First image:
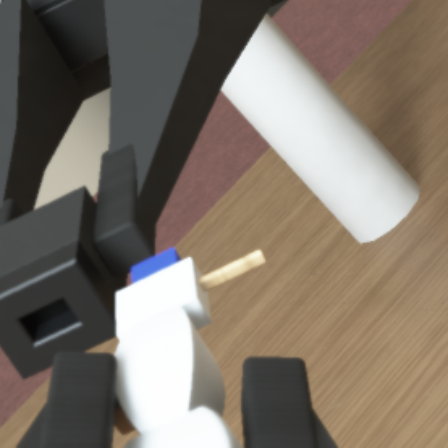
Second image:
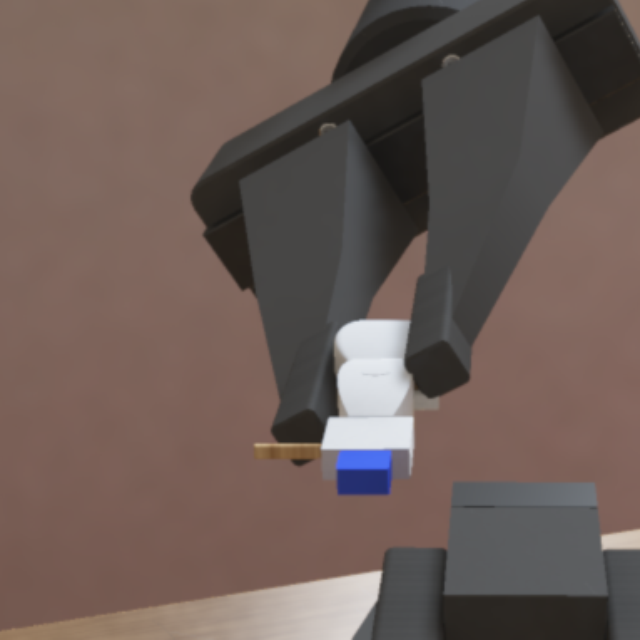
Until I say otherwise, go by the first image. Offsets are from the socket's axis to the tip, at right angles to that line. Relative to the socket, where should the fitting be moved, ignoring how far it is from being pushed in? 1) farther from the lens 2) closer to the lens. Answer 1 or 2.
1
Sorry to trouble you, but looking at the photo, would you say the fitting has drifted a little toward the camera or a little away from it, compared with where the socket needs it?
toward
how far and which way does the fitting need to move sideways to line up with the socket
15.6 mm left
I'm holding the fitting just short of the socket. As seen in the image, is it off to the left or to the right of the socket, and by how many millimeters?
To the right, 15.6 mm
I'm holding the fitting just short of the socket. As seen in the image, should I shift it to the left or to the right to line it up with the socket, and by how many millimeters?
To the left, 15.6 mm
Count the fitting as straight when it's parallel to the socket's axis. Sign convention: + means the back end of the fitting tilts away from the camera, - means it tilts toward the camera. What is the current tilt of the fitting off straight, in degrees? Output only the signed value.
+2
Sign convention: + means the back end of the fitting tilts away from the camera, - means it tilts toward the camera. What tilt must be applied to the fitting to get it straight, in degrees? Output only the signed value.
-2
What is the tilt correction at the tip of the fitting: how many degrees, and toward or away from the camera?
2° away from the camera
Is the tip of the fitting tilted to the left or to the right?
The tip is tilted to the left.
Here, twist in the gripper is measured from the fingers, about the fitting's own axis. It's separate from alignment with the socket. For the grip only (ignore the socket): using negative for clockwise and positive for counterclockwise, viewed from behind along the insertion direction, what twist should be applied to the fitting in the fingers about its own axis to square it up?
-30°
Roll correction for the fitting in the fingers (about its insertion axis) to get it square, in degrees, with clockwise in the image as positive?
30°
